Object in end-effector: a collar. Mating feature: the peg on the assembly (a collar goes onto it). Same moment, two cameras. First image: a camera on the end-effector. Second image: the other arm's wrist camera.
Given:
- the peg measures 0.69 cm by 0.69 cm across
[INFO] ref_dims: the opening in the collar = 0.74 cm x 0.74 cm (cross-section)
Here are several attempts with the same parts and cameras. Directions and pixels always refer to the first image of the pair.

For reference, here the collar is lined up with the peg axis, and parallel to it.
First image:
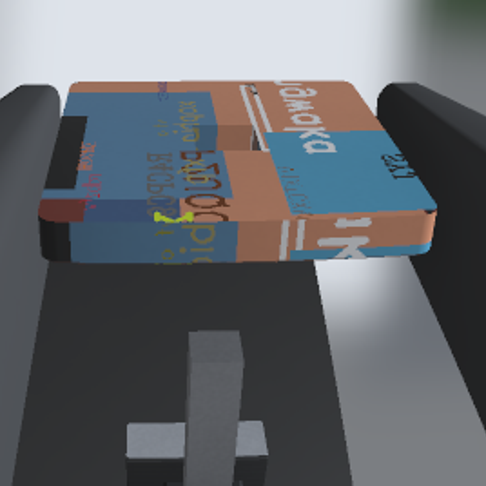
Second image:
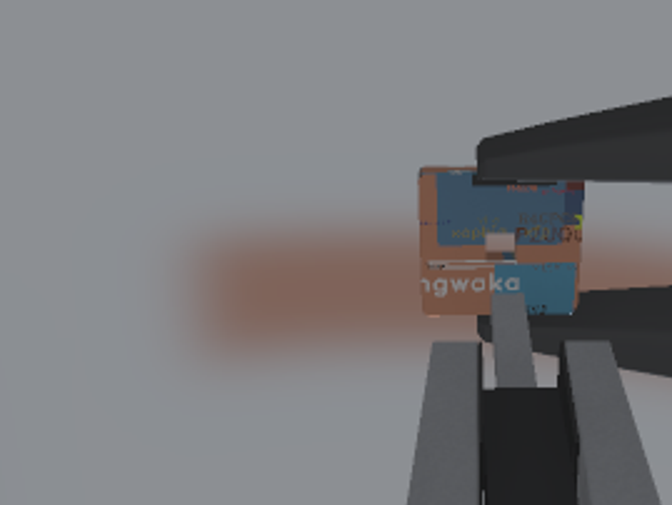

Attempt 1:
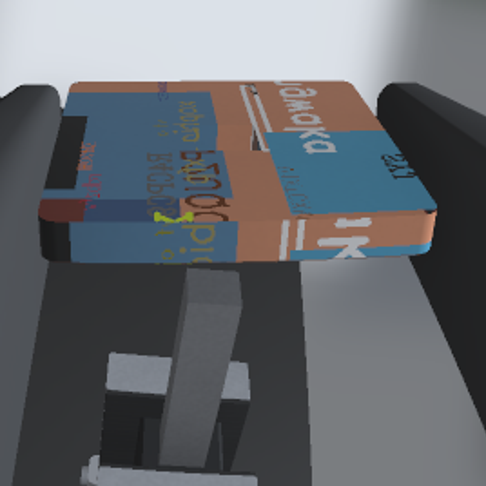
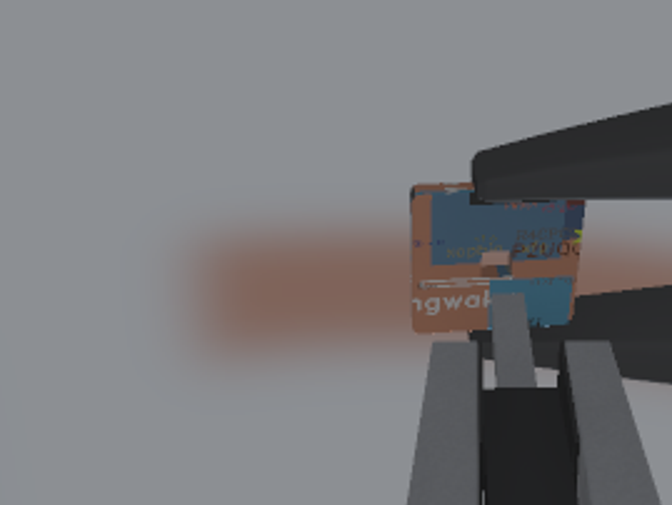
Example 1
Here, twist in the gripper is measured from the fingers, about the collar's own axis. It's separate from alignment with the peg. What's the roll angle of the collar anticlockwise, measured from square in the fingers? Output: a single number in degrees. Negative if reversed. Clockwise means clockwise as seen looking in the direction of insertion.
0.0
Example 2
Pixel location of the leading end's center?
(224, 174)
